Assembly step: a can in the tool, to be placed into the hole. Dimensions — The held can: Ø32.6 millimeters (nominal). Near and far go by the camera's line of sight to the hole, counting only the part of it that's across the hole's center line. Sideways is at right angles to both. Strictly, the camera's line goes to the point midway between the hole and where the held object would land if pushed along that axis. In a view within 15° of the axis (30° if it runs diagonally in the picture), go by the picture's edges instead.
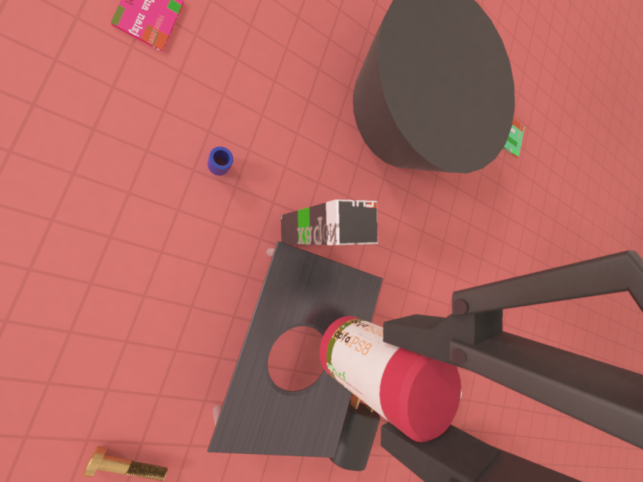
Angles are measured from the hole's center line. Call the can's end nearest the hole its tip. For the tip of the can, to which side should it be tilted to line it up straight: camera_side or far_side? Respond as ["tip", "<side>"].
["tip", "far_side"]
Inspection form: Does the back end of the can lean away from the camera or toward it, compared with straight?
The back end leans 3.6° away from the camera.
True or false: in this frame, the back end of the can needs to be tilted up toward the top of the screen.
False
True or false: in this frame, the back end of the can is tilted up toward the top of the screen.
True
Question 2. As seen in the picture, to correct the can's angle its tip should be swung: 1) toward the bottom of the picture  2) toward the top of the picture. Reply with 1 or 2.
2
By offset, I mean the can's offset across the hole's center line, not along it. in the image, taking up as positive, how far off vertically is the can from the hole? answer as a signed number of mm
+19.9 mm
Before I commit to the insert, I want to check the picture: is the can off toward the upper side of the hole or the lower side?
It's off toward the upper side in the picture.
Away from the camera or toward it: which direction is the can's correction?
Toward the camera.
